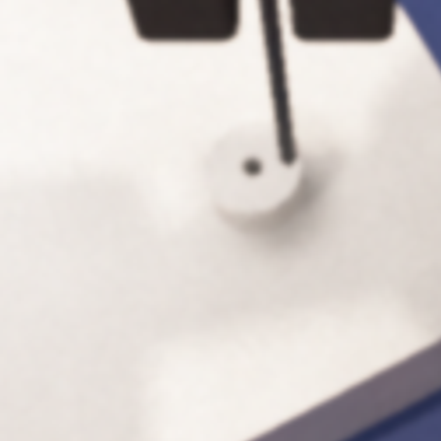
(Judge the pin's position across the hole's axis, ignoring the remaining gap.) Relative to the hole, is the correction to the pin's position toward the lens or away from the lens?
Away from the lens

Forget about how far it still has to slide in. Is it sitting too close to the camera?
Yes

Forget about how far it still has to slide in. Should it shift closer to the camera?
No

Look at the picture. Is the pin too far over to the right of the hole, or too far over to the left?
right

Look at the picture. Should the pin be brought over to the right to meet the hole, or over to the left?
left
